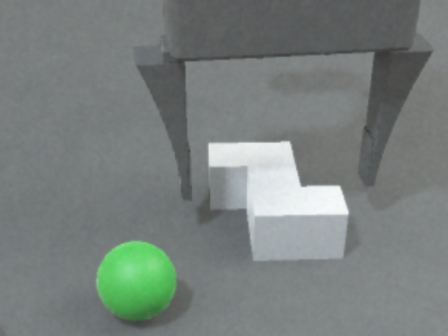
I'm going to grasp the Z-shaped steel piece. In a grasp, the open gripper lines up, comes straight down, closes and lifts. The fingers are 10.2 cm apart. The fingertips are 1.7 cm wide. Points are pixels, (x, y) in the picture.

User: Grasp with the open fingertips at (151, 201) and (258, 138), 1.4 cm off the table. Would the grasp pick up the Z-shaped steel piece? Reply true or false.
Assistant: false
